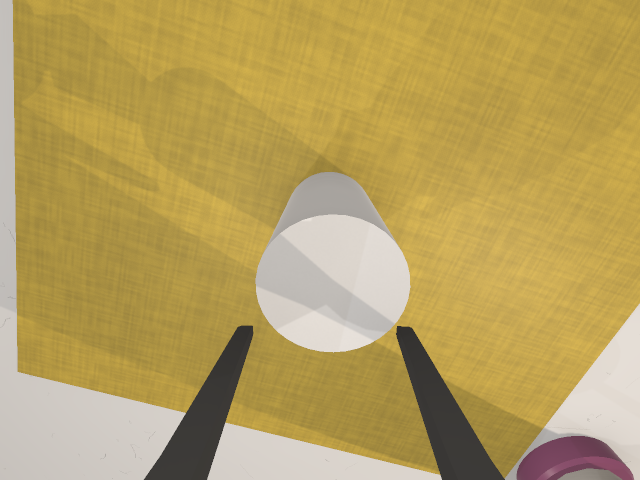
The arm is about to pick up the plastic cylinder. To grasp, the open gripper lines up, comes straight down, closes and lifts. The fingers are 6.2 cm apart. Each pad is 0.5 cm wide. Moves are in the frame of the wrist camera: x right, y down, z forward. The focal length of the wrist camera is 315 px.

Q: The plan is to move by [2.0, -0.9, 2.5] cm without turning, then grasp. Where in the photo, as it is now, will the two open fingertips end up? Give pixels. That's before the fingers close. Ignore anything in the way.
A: [301, 298] and [422, 298]

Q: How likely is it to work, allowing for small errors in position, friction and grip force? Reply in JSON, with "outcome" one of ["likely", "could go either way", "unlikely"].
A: {"outcome": "unlikely"}

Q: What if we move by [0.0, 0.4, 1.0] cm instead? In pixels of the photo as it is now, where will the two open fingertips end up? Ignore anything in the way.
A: [256, 332] and [390, 333]

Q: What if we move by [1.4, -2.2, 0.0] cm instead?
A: [286, 279] and [429, 280]

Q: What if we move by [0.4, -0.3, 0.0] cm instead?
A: [261, 323] and [405, 324]

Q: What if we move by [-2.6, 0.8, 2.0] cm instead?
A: [209, 333] and [334, 334]
